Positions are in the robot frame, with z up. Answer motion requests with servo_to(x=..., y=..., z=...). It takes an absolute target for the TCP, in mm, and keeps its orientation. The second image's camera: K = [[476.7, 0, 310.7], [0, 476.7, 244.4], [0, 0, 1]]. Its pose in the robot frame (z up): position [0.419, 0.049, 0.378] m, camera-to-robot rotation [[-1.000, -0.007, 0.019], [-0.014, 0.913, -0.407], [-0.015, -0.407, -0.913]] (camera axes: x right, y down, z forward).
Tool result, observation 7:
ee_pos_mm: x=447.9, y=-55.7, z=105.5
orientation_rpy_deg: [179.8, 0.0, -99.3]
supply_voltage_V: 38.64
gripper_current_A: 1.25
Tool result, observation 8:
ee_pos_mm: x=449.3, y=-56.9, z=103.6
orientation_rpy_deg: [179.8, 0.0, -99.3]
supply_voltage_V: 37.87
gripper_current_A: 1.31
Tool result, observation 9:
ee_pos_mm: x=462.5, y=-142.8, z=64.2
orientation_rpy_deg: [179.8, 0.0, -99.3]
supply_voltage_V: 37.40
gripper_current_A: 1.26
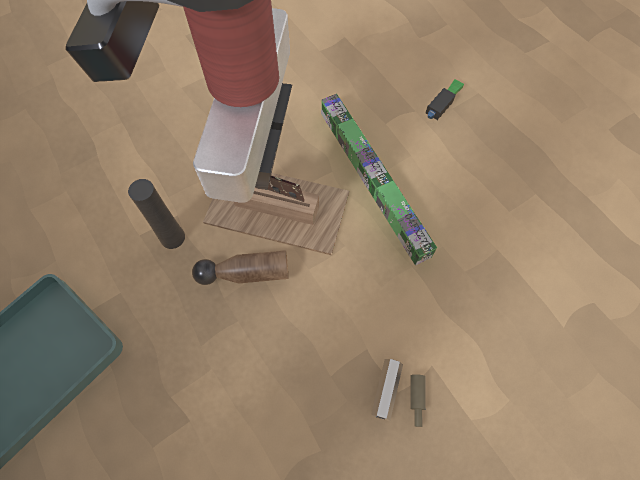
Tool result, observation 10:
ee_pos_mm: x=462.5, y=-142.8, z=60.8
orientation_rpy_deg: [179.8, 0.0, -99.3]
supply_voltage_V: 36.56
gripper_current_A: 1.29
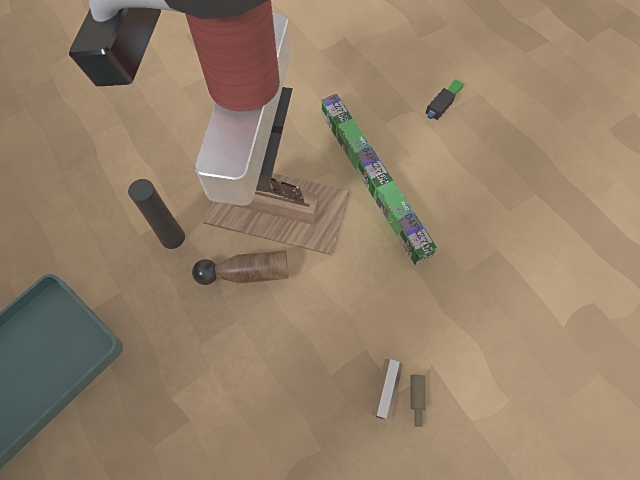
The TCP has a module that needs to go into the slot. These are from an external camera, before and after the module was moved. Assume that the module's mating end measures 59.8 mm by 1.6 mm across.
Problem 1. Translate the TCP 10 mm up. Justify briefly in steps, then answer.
Now at x=462.5, y=-142.8, z=60.8
Move by x=0.0, y=0.0, z=10.0
x: 462.5 + 0.0 = 462.5
y: -142.8 + 0.0 = -142.8
z: 60.8 + 10.0 = 70.8
=> servo_to(x=462.5, y=-142.8, z=70.8)
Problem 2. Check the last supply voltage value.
36.56 V
